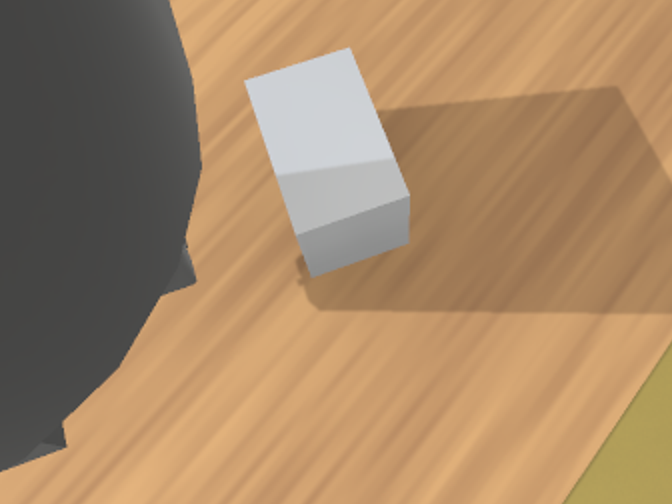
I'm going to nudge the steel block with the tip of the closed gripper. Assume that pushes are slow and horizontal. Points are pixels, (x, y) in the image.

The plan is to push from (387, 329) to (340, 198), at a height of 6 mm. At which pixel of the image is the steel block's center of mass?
(330, 166)

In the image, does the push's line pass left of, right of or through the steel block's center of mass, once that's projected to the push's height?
Through it

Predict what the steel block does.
It slides along with almost no turn.
